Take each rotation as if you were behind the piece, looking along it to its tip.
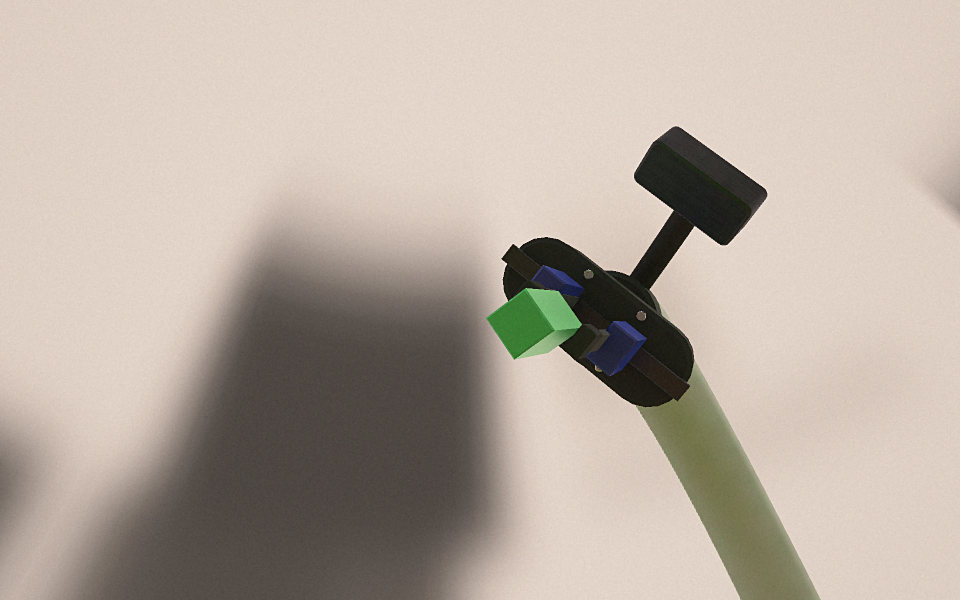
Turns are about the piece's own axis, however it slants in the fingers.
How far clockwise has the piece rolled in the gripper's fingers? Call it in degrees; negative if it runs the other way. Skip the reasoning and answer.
-16
